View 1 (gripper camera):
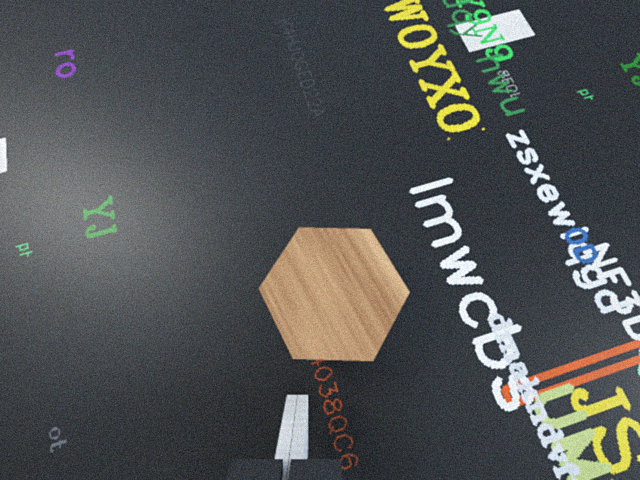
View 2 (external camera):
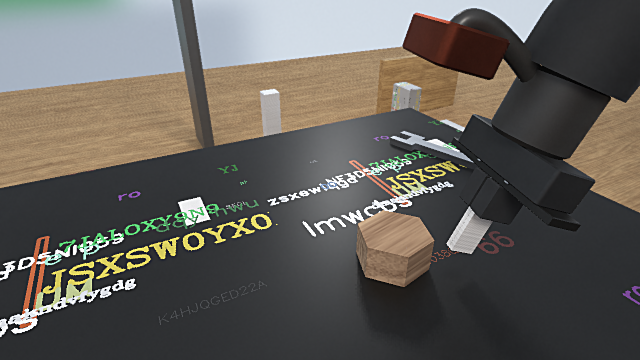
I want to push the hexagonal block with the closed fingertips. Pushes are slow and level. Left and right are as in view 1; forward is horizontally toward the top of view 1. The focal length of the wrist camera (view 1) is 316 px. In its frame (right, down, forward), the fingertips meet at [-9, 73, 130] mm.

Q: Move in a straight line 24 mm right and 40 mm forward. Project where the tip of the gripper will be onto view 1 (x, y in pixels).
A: [352, 316]

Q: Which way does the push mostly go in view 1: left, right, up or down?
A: up

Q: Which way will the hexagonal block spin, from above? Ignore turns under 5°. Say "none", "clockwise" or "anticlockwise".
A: anticlockwise
